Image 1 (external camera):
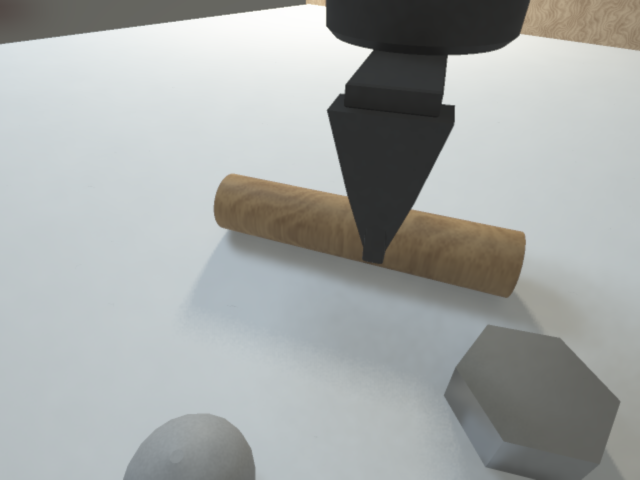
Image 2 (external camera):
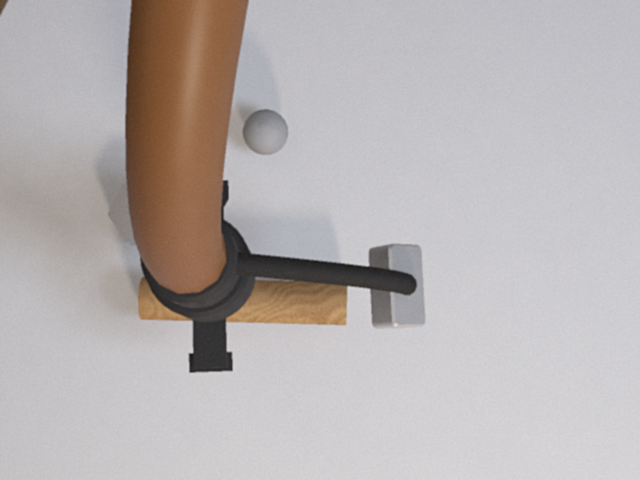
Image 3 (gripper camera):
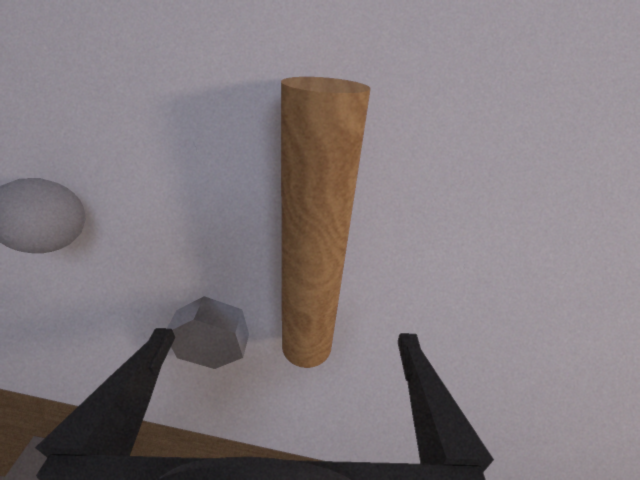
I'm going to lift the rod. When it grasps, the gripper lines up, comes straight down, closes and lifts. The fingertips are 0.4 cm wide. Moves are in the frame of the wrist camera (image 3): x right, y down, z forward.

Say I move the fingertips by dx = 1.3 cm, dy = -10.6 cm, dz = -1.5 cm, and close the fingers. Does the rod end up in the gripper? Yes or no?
Yes

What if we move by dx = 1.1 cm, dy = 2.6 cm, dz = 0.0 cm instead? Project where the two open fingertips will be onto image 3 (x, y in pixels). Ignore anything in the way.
[198, 389] and [422, 394]

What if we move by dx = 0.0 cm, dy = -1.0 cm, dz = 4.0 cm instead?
[206, 295] and [380, 298]

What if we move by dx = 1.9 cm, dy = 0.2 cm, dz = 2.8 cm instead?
[233, 321] and [420, 325]

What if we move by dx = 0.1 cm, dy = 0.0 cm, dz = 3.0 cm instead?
[201, 316] and [385, 319]
